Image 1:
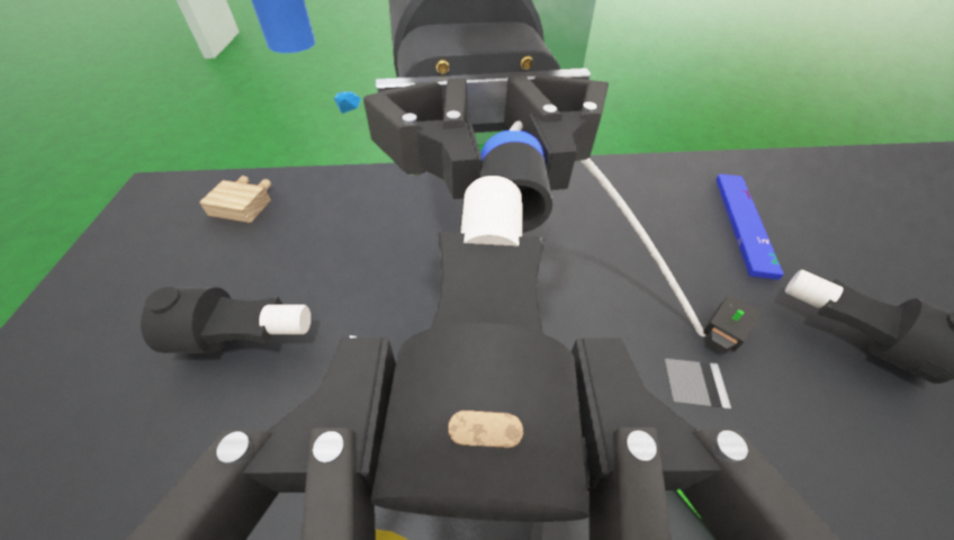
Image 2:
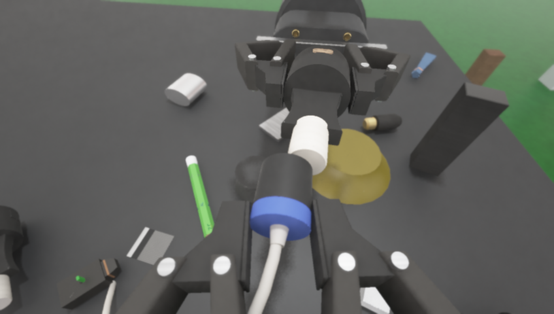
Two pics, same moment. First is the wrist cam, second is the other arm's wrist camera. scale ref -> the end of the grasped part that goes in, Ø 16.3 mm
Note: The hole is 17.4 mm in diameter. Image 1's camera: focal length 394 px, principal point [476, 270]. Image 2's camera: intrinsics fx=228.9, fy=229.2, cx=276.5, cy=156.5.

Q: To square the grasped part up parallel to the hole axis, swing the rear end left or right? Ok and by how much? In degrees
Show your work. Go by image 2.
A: Leading end at [306, 163]
50 mm back along its center line: [315, 98]
If it were straight, that would be at [310, 92]
The difference has a component of 5.7 px right
At about 1.83 px/mm, that's 5.7 / 1.83 = 3.1 mm
Its rear end leans asin(3.1 / 50) = 4° that way, so its leading end points left
Answer: Left, 4°
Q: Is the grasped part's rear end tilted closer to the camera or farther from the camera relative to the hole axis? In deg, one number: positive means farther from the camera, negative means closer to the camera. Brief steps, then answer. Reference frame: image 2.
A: Leading end at [306, 163]
50 mm back along its center line: [315, 98]
If it were straight, that would be at [310, 92]
The difference has a component of 5.5 px farther from the camera
At about 1.57 px/mm, that's 5.5 / 1.57 = 3.5 mm
Its rear end leans asin(3.5 / 50) = 4° that way, so its leading end points closer to the camera
Answer: 4
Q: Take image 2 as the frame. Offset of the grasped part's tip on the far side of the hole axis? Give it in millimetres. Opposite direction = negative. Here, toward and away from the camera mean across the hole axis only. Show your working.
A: Image 2: leading end at [306, 163], hole at [286, 170]
Image 1: leading end at [493, 197], hole at [516, 208]
Let g be the gap along the axis, d the offset away from image 2's camera, and s the offset to the right in image 2
s ≈ 7.6 mm
In image 2 it looks 3.9 mm out along the axis: 0.79 g - 0.61 d + 0.03 s = 3.9
In image 1 it looks -4.1 mm out along the axis: 0.66 g + 0.73 d - 0.15 s = -4.1
Solving: g = 0.9 mm, d = -4.9 mm
Answer: -4.9
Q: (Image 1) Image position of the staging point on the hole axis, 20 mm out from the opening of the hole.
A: [522, 257]
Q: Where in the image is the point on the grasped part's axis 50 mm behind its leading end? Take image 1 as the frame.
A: [485, 358]
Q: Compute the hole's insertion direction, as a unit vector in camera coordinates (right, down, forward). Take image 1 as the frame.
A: [-0.01, -0.77, 0.64]
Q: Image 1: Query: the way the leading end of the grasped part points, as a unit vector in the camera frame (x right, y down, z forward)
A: [0.05, -0.81, 0.59]
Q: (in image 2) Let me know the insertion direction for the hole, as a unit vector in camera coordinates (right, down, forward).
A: [-0.13, 0.75, -0.65]
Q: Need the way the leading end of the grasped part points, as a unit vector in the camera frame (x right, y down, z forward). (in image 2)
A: [-0.19, 0.70, -0.69]
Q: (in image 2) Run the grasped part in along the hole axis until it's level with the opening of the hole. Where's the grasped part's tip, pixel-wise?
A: [306, 164]
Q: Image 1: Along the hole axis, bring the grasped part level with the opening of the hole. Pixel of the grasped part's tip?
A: [492, 195]
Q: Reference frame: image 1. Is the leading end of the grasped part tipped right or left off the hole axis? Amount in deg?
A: Right, 4°
